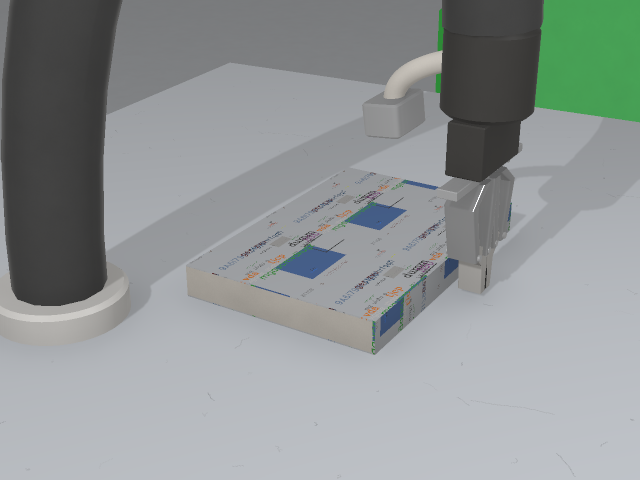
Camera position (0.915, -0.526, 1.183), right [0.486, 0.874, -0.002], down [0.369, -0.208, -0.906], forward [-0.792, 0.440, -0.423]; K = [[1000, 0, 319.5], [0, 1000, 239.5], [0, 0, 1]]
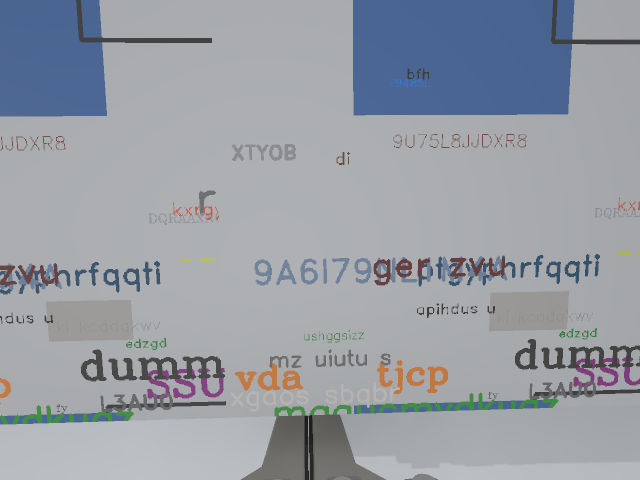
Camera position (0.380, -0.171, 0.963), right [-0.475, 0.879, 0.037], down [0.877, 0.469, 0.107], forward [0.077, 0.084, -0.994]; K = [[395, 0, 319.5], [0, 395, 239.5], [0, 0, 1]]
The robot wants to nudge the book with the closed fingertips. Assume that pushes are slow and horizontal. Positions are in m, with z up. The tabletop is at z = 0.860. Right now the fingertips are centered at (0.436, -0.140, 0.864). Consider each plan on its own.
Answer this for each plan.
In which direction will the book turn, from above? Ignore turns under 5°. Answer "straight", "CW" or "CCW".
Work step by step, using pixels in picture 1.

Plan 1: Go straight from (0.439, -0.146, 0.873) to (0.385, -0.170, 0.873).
Center of mass: (359, 246)
Path: (469, 278) to (397, 255)
Looking along the push, its line passes 0.001 m right of the center of mass.
That leaves almost no lever to turn it.
Answer: straight

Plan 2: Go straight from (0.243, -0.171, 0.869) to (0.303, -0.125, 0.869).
Center of mass: (359, 246)
Path: (301, 194) to (387, 208)
Looking along the push, its line passes 0.079 m left of the center of mass.
Pushing on the left turns it clockwise.
Answer: CW

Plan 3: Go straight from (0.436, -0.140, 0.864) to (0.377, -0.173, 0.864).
Center of mass: (359, 246)
Path: (473, 286) to (387, 263)
The line of the push goes through the center of mass.
That leaves almost no lever to turn it.
Answer: straight

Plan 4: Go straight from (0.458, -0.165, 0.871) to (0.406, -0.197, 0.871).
Center of mass: (359, 246)
Path: (464, 299) to (380, 279)
Looking along the push, its line passes 0.037 m left of the center of mass.
Pushing on the left turns it clockwise.
Answer: CW

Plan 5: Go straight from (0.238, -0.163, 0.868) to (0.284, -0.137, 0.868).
Center of mass: (359, 246)
Path: (307, 191) to (362, 204)
Looking along the push, its line passes 0.077 m left of the center of mass.
Pushing on the left turns it clockwise.
Answer: CW
